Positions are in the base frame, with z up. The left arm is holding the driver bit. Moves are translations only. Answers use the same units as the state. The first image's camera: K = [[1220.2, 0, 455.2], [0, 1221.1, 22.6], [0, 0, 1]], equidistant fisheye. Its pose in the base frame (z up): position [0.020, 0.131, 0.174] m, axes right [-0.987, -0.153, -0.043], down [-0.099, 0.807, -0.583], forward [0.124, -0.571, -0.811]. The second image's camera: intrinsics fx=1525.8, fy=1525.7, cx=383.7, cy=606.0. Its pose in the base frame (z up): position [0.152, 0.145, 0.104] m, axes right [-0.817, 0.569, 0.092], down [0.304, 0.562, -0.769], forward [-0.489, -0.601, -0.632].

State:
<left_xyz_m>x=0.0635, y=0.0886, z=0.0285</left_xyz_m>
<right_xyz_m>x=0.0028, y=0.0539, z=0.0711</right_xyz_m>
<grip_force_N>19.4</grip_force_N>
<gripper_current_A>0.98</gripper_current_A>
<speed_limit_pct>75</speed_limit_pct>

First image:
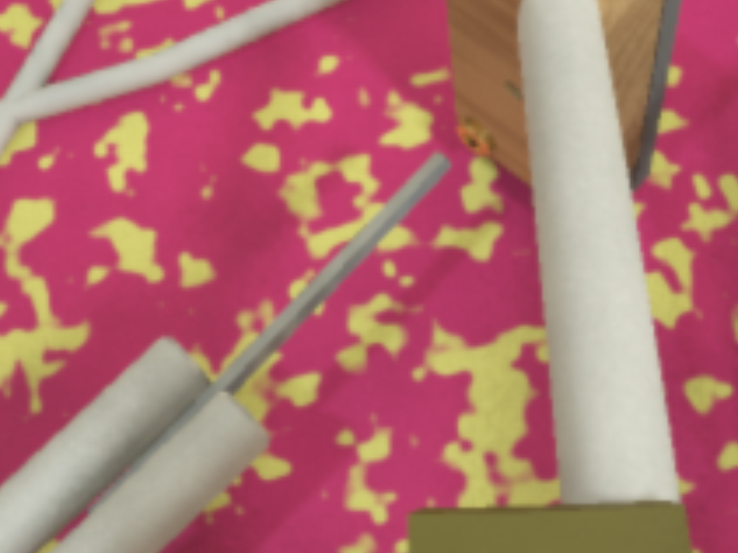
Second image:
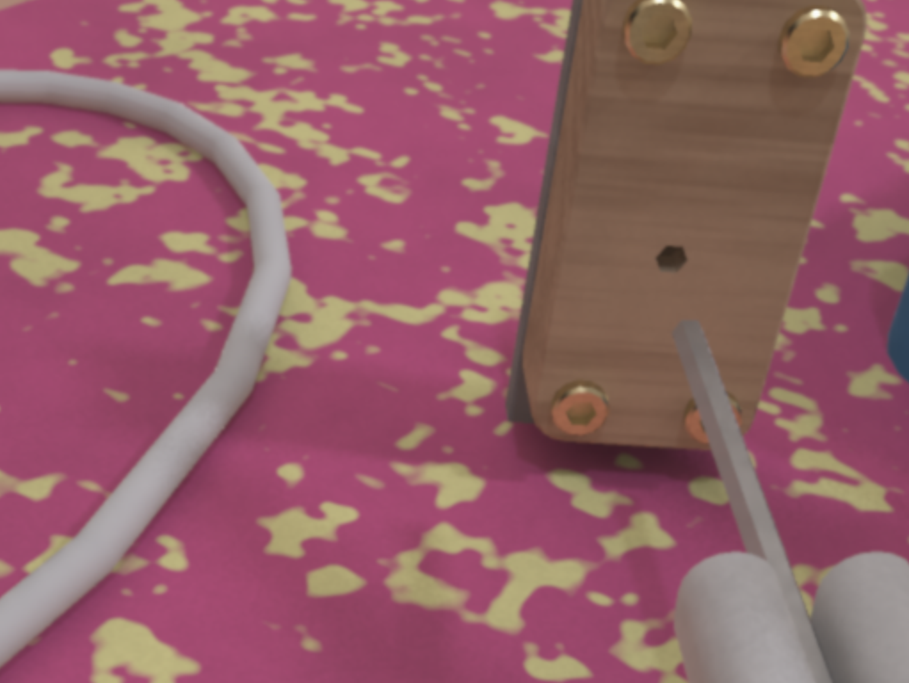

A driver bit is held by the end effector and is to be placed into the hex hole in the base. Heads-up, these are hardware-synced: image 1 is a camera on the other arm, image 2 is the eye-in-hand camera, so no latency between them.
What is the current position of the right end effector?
x=0.0028, y=0.0539, z=0.0711
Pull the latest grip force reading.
19.4 N
